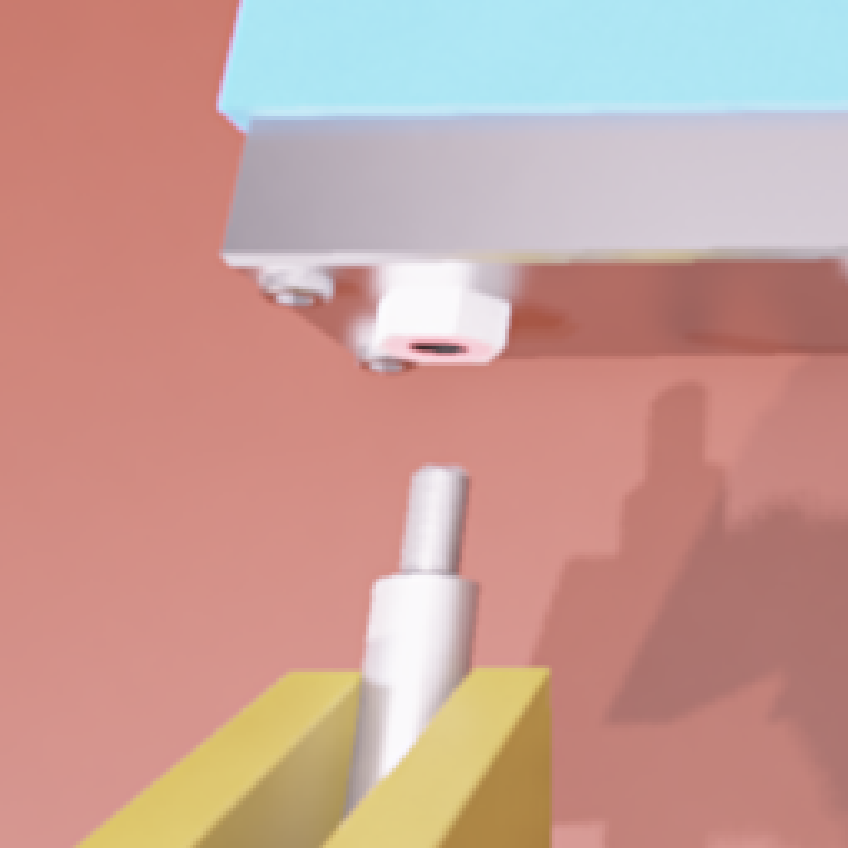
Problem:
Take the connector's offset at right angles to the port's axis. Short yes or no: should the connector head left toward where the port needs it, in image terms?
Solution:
Yes
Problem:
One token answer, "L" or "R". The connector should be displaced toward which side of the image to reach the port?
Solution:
L
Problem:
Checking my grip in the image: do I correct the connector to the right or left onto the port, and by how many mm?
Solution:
Left, 2 mm
